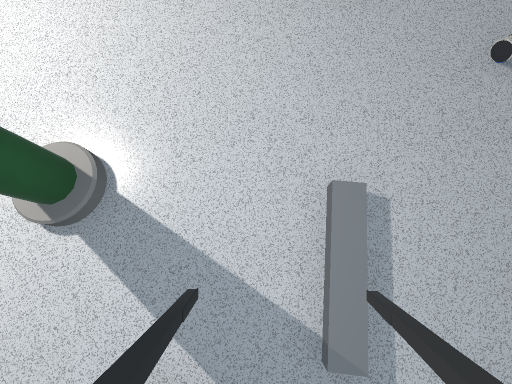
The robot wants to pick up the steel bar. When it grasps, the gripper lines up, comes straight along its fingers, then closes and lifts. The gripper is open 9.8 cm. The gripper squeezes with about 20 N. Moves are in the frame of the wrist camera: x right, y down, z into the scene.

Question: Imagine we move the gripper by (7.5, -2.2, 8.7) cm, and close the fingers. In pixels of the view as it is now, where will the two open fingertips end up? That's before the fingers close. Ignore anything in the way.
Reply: (300, 232) and (407, 233)

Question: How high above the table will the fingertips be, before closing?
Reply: 2.3 cm

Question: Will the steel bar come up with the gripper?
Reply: No.

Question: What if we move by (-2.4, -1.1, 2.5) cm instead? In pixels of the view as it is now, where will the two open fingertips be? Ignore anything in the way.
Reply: (172, 262) and (315, 263)

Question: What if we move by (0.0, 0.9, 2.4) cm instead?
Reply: (206, 291) and (350, 293)
